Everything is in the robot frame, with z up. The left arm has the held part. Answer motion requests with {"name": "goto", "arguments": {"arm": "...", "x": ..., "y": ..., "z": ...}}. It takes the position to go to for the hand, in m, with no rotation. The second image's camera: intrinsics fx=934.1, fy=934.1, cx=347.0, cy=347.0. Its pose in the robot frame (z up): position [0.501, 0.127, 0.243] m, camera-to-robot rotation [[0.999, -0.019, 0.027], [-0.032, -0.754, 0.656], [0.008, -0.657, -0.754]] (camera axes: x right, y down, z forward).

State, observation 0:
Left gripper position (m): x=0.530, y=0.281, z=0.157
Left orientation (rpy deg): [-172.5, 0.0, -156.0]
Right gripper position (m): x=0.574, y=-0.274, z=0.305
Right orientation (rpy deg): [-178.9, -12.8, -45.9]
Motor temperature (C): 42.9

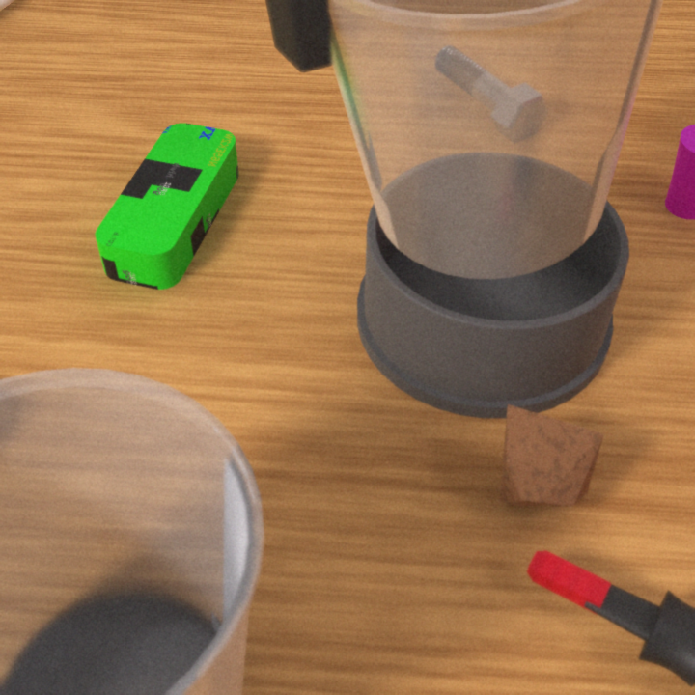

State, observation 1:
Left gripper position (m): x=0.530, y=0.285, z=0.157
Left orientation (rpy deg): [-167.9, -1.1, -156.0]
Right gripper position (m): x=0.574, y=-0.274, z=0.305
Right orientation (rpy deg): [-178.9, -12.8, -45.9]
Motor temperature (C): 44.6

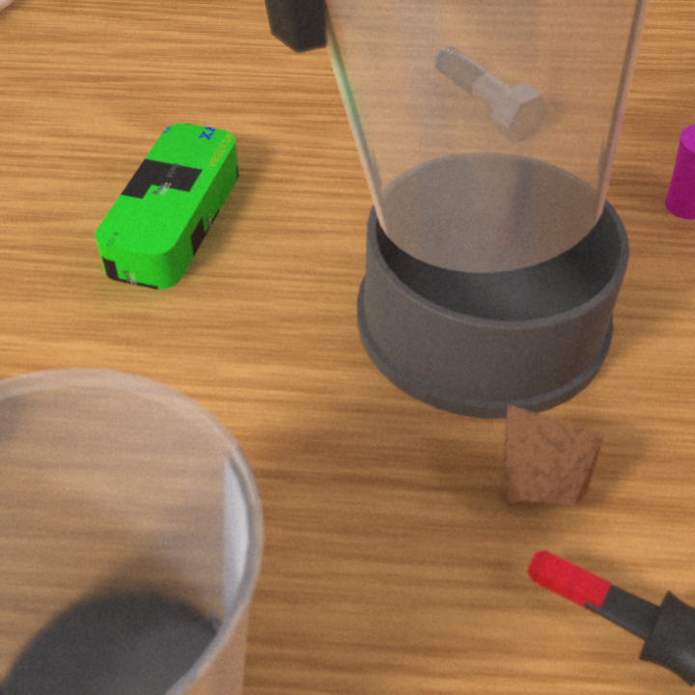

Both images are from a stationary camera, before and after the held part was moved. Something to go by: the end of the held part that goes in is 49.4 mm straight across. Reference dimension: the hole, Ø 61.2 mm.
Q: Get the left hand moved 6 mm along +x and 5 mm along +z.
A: {"name": "goto", "arguments": {"arm": "left", "x": 0.536, "y": 0.285, "z": 0.162}}
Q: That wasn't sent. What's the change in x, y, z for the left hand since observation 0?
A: x=0.000, y=0.004, z=0.000
